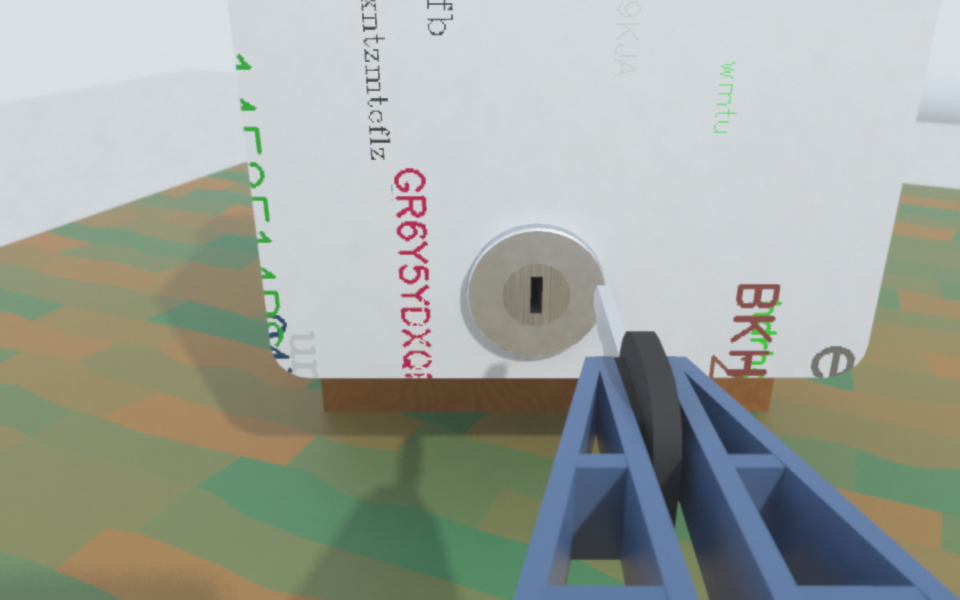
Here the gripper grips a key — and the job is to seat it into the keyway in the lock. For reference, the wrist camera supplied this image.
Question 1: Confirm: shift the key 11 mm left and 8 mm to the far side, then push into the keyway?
Yes. It's already straight, so go ahead.

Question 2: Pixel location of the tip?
(599, 298)

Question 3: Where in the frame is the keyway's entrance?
(536, 295)

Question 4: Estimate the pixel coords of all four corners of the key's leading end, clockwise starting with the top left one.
(594, 292), (605, 292), (605, 305), (593, 305)

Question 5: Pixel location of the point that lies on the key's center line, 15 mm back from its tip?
(612, 340)

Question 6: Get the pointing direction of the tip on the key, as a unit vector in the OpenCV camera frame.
[0.01, -0.41, 0.91]

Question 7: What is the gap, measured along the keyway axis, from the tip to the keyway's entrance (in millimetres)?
24 mm

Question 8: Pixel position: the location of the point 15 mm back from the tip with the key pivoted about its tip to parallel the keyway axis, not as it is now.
(612, 340)

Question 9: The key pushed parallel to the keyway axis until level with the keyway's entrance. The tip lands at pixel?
(583, 247)
